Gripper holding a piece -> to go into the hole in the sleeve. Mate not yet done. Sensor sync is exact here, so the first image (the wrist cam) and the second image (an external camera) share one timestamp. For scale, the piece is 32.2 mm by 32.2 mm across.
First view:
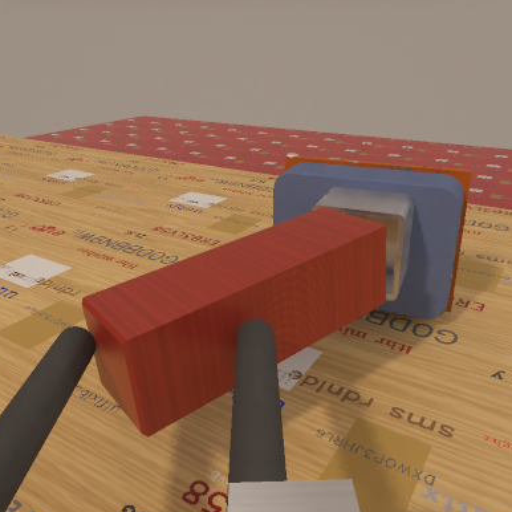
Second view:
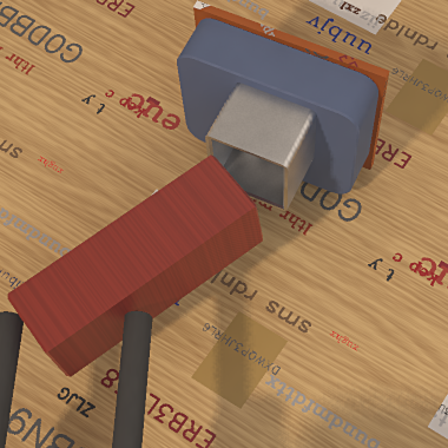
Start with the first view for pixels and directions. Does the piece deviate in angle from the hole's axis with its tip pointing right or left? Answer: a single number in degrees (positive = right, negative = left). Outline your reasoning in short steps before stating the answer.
Tip at [355, 252]
50 mm back along its center line: [258, 297]
If it were straight, that would be at [319, 309]
The difference has a component of 69.2 px left
At about 2.89 px/mm, that's 69.2 / 2.89 = 23.9 mm
Its back end leans asin(23.9 / 50) = 29° that way, so its tip points right
Answer: 29
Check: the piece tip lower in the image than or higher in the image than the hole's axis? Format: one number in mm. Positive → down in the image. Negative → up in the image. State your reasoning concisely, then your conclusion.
Tip at [355, 252], hole at [354, 252]
Gap along the axis ≈ 15.4 mm
Pushed straight in, it lands at [363, 239]
Its miss has a component of 15.1 px up in the image
Scale that way ≈ 2.15 px/mm
Offset = 15.1 / 2.15 = 7.0 mm
Answer: -7.0
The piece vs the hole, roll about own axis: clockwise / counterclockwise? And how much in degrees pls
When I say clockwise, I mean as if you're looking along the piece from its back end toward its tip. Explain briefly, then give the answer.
Across its tip, its midline runs from [354, 217] to [355, 285]
Matched to the hole, that would run from [356, 218] to [354, 284]
So it's rolled about 3° counterclockwise
Answer: 3° counterclockwise
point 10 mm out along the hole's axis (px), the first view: [348, 261]
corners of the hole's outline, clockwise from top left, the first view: [317, 210], [398, 220], [391, 295], [314, 281]
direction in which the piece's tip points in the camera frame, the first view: [0.80, -0.29, 0.53]
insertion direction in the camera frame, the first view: [0.42, -0.33, 0.85]
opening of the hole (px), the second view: [247, 174]
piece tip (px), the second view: [239, 197]
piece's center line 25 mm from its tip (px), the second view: [192, 229]
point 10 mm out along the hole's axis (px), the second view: [237, 192]
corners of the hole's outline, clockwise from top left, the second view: [210, 140], [282, 168], [282, 207], [215, 181]
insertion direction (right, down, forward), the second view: [0.42, -0.84, 0.35]
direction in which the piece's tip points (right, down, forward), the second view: [0.80, -0.58, 0.15]
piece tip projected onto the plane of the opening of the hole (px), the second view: [254, 169]
